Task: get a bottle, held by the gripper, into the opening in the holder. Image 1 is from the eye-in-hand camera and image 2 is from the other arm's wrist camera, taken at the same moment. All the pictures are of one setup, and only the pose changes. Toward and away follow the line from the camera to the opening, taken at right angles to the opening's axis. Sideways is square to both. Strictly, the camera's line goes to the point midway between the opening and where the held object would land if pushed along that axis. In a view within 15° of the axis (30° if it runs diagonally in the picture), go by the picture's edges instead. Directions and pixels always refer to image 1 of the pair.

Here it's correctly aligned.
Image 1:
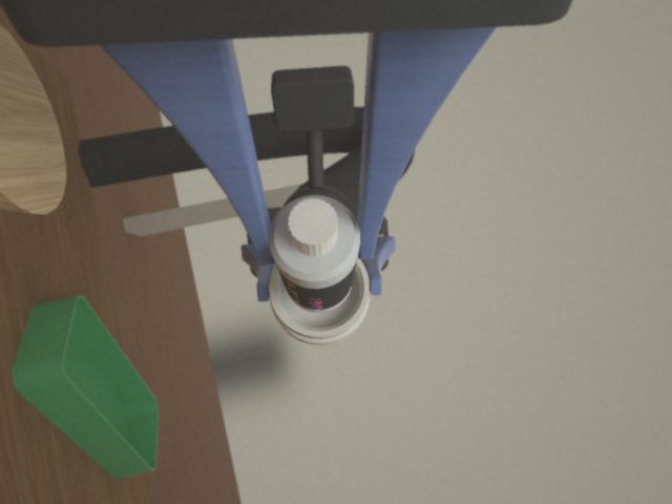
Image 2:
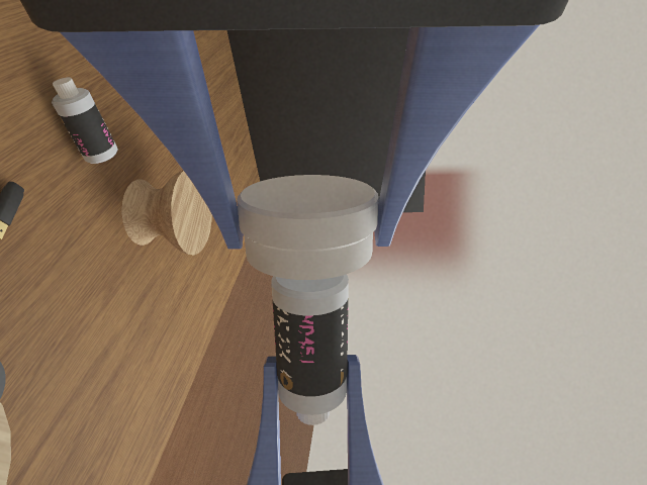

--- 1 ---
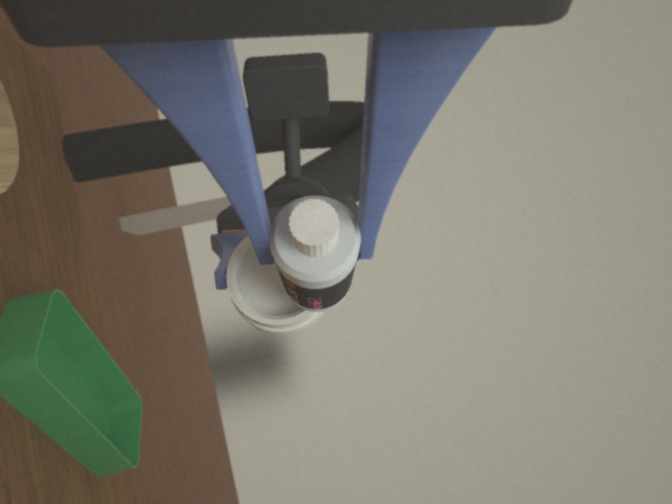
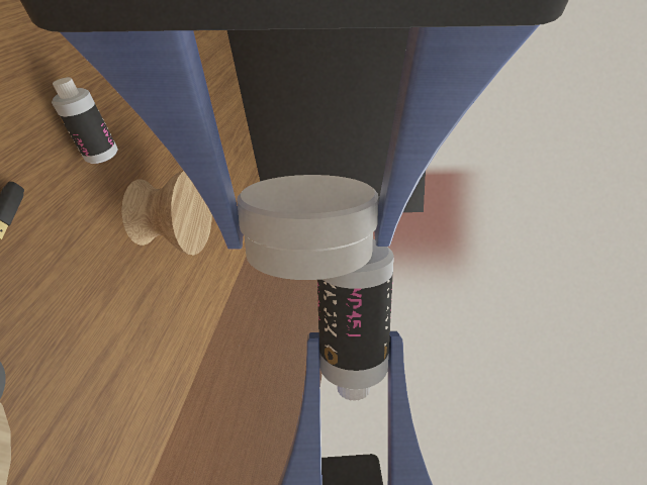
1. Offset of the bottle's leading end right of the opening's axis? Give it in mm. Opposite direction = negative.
17

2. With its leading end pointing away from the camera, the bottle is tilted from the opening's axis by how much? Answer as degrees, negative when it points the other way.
0.6

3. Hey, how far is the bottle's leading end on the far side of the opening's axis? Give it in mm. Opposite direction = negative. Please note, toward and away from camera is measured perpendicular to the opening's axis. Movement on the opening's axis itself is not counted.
-9

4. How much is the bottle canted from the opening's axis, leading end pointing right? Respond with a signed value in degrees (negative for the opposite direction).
-0.5

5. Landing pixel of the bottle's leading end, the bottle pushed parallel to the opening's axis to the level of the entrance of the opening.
(317, 281)

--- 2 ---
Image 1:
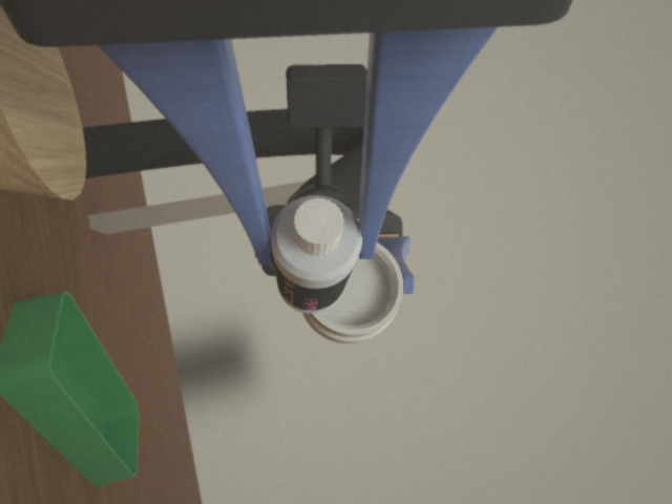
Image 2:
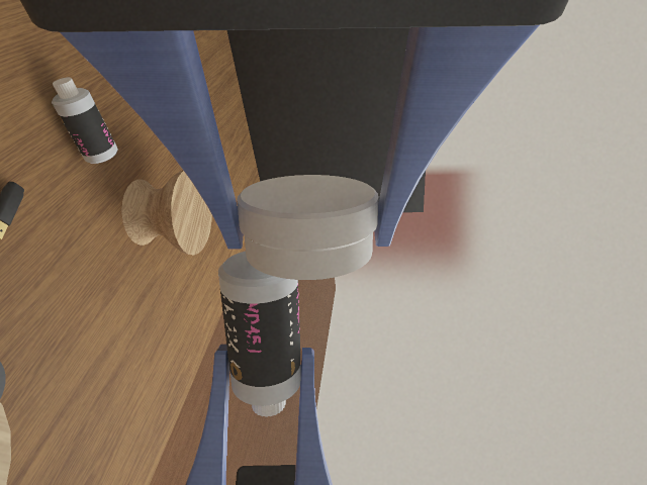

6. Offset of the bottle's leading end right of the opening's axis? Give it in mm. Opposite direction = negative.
-19

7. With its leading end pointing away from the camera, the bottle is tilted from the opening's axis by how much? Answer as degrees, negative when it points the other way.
0.0

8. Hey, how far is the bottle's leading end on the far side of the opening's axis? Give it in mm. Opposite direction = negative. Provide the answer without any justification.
-7

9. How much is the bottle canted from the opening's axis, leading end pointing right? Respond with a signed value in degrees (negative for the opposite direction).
0.0

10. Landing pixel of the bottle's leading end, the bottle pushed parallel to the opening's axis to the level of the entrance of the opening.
(310, 283)

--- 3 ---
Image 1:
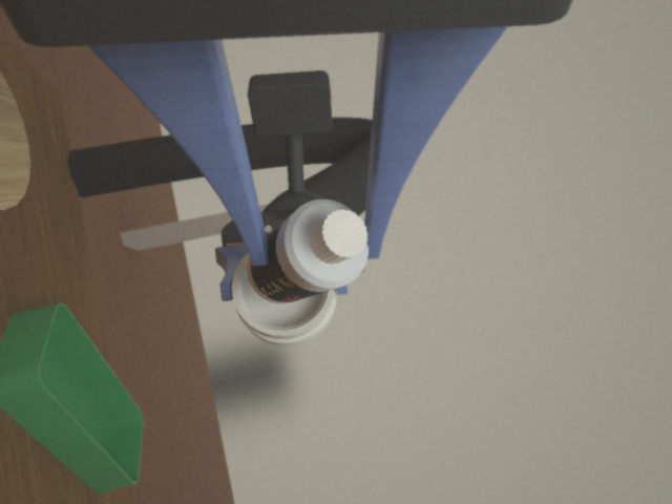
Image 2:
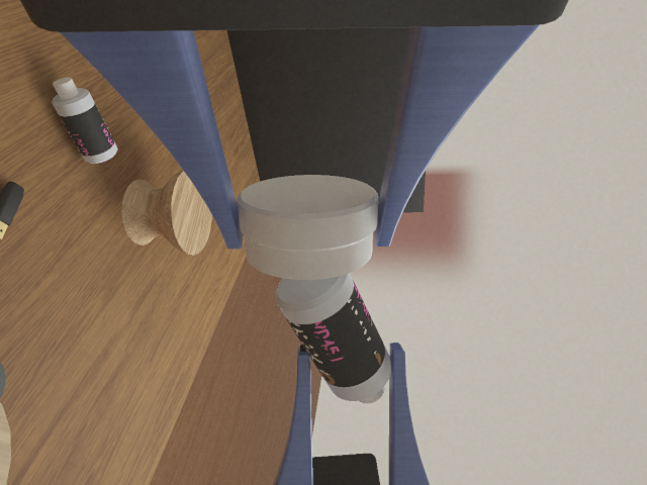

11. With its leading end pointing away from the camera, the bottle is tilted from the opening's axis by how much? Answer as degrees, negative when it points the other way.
15.7

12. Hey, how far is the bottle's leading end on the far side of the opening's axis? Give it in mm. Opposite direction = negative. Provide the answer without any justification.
4

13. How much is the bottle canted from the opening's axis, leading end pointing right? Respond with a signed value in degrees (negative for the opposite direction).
-18.6

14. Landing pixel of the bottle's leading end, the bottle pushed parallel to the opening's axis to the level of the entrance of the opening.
(282, 277)

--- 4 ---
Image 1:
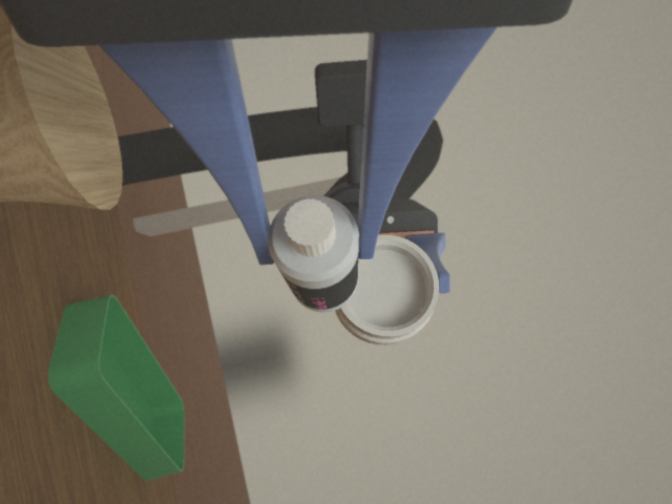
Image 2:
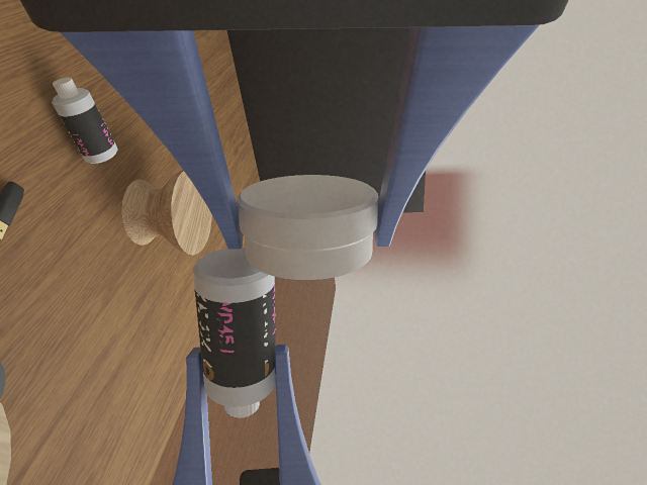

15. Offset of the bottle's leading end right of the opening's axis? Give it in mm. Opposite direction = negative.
-29

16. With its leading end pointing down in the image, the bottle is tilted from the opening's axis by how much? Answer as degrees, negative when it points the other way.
-0.2

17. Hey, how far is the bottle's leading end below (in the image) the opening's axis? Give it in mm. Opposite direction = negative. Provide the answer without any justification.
-1

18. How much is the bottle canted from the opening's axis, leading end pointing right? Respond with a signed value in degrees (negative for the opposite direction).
2.3

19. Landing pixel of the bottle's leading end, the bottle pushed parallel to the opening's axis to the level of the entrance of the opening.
(324, 281)

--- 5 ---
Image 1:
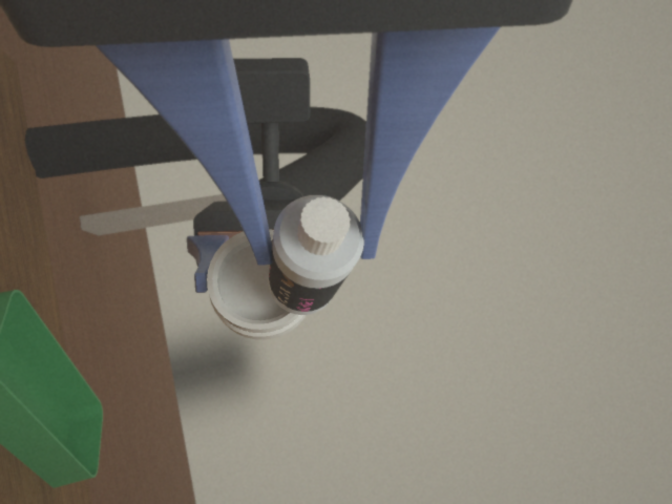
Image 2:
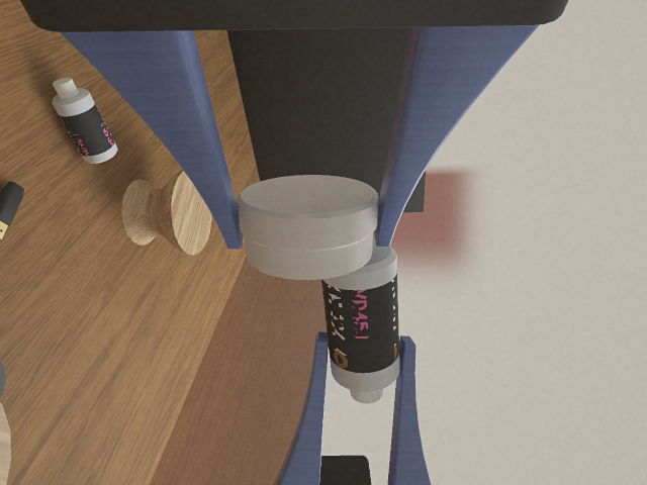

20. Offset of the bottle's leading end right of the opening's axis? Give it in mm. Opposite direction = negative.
19

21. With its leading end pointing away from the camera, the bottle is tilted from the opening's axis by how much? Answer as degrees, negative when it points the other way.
-0.2

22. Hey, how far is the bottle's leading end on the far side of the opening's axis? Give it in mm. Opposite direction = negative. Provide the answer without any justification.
-6

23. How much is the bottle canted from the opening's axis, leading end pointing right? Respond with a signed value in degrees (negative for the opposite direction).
-4.8

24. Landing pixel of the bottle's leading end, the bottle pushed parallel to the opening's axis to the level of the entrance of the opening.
(302, 284)
